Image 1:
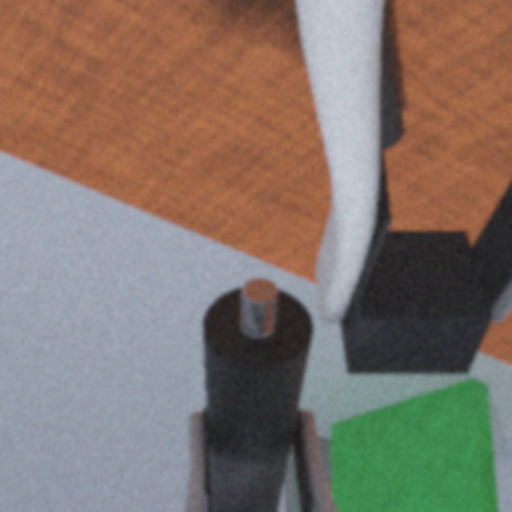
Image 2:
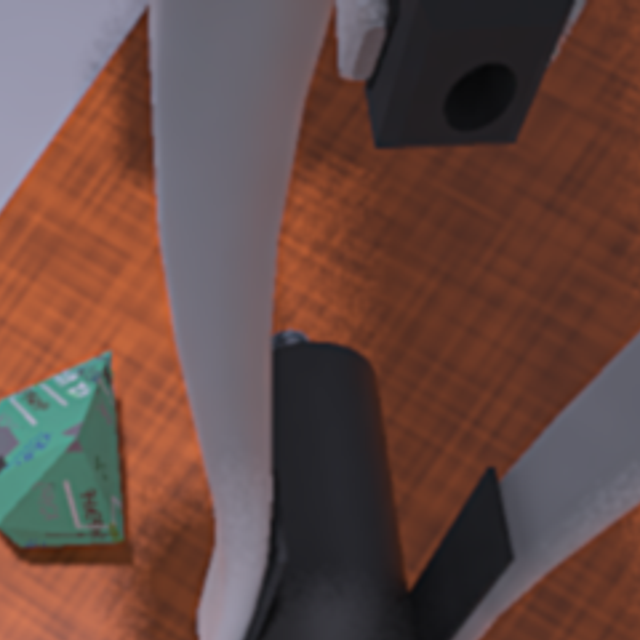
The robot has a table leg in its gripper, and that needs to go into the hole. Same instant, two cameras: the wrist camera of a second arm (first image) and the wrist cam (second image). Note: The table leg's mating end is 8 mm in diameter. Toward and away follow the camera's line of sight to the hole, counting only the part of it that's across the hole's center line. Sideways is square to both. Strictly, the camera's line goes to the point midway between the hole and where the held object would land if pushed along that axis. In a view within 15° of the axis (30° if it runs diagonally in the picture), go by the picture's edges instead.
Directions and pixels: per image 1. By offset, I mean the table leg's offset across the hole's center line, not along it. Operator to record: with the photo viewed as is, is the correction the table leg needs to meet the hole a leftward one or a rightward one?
Rightward
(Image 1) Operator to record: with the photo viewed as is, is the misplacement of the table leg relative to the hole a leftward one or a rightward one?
Leftward
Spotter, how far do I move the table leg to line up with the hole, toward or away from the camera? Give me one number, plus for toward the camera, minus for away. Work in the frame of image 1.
+20.1 mm
